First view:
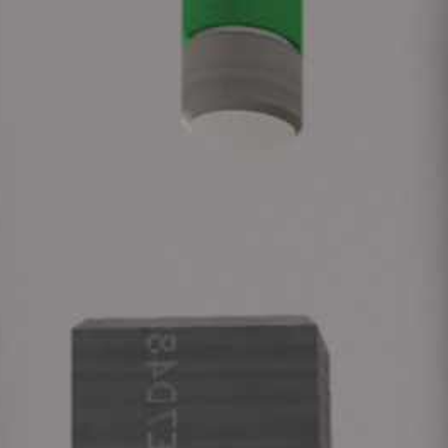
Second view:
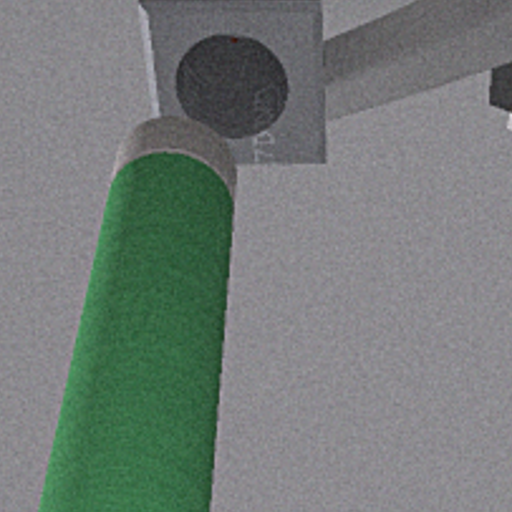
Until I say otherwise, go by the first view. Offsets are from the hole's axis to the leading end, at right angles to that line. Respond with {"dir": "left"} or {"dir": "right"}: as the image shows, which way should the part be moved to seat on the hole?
{"dir": "left"}
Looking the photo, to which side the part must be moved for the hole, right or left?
Left
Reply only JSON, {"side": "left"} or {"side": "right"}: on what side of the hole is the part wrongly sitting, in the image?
{"side": "right"}
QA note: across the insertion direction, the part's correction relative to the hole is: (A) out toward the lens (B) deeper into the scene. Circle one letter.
A
